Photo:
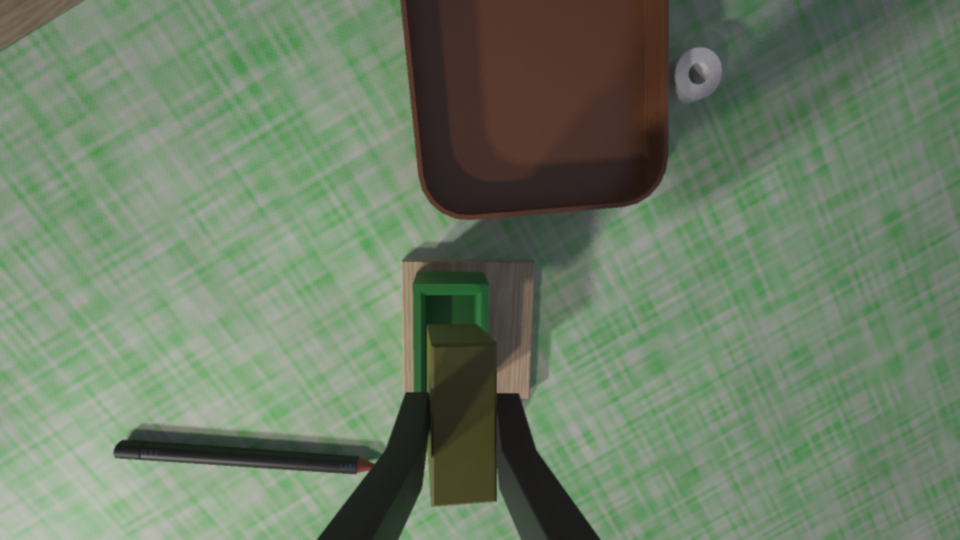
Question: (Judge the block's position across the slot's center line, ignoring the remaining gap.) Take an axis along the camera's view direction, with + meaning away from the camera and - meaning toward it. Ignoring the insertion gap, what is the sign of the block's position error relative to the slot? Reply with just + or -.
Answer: +
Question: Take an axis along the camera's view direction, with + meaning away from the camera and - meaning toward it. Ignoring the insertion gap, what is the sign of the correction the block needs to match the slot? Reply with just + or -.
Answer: -
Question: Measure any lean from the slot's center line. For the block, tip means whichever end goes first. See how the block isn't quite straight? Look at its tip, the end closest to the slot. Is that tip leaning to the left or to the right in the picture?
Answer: Left
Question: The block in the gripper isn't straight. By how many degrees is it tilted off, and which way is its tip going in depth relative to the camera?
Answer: 10°, tip away from the camera
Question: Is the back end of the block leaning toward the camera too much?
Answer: Yes
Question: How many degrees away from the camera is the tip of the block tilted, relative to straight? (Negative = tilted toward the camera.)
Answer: 10°
